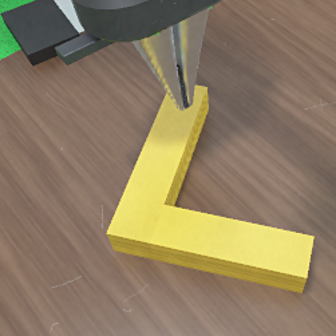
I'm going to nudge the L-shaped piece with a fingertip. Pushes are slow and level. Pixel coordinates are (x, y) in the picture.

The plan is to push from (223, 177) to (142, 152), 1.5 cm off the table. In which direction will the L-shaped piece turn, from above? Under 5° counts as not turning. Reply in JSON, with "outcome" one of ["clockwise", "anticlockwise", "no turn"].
{"outcome": "anticlockwise"}
